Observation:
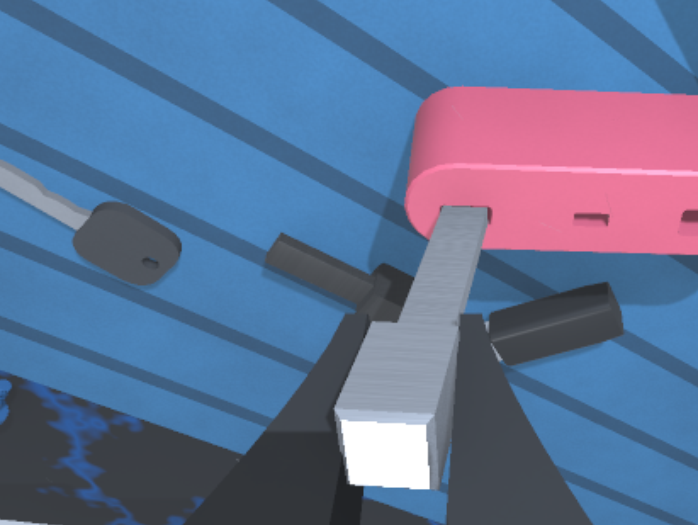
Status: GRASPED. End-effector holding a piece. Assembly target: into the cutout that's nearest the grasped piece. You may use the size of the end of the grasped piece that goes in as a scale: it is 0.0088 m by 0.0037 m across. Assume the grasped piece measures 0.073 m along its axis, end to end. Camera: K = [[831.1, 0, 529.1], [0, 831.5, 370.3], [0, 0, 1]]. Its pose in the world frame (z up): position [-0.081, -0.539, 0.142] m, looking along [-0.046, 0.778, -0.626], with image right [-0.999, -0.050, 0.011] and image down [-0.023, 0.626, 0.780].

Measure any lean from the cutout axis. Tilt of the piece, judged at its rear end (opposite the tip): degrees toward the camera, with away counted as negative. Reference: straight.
16°

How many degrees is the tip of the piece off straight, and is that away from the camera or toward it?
16°, away from the camera

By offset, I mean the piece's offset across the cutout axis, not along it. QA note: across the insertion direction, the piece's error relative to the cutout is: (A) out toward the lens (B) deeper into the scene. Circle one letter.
A

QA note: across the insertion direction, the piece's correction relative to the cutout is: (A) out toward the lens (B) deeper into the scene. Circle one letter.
B

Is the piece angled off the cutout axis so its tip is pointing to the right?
yes

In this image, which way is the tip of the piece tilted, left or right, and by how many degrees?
Right, 6 degrees

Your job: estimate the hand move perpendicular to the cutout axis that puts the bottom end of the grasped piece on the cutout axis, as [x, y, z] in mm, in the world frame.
[0.0, 1.1, 0.0]

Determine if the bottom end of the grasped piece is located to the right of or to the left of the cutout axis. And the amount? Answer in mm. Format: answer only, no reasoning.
0 mm

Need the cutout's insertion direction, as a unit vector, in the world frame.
[0.00, 0.00, -1.00]

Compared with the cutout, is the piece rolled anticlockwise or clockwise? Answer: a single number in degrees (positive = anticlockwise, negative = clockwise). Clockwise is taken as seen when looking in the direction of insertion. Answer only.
2

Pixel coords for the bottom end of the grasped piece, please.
[465, 215]

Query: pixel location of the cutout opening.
[465, 216]

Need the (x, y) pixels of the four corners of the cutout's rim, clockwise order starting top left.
[439, 205], [491, 207], [491, 226], [440, 224]

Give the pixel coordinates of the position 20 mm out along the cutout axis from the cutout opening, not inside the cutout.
[461, 288]

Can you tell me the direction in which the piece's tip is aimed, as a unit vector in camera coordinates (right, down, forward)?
[0.07, -0.57, 0.82]

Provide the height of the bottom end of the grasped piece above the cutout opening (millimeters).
1 mm

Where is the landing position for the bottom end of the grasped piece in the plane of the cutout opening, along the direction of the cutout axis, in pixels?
[465, 211]

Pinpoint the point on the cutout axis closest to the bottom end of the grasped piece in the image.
[465, 219]

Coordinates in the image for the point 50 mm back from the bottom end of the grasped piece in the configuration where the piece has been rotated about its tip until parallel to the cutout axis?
[453, 424]
